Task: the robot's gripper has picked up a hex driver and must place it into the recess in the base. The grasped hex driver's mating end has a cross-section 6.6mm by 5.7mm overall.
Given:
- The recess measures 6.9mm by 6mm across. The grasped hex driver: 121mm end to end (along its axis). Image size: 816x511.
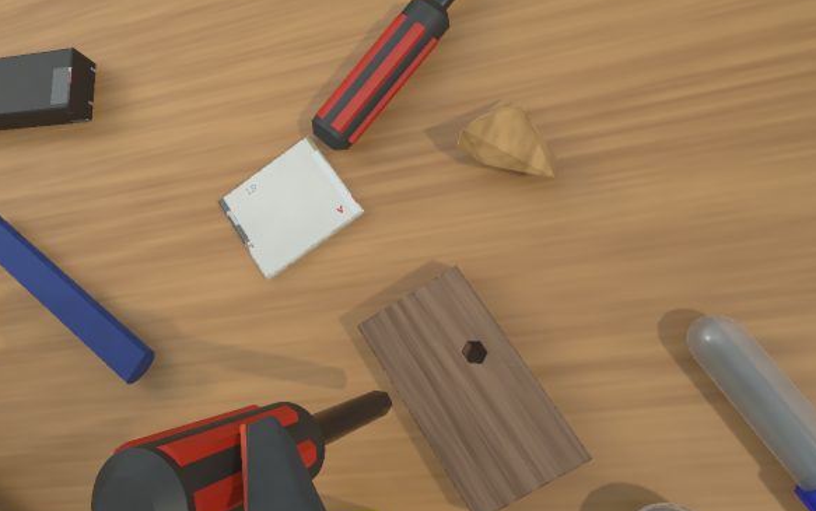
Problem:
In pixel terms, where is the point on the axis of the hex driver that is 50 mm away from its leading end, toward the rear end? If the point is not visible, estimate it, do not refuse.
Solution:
[316, 430]

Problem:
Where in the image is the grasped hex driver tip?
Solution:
[380, 402]

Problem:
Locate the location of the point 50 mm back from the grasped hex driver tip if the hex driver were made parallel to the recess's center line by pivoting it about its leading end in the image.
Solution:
[344, 414]

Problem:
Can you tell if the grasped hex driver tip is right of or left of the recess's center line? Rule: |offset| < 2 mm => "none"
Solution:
left

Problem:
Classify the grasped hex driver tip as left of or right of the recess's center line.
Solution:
left

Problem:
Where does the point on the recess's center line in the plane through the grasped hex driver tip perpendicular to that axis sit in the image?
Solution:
[472, 351]

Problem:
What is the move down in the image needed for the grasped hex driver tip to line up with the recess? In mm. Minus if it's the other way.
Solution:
-12.8

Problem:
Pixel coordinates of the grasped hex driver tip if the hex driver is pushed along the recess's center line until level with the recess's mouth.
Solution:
[387, 400]

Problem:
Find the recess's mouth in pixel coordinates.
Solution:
[474, 352]

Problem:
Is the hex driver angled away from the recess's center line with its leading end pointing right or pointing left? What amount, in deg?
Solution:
right, 7°

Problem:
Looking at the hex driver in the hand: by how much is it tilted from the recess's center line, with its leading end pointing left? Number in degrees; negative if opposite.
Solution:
-7

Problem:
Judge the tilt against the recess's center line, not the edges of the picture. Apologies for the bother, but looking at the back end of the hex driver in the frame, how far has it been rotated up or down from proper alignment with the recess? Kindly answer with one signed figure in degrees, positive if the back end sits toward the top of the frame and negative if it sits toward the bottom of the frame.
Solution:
-4°

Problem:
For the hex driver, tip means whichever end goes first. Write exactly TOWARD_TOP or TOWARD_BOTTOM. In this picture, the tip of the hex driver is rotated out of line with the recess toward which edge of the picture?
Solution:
TOWARD_TOP
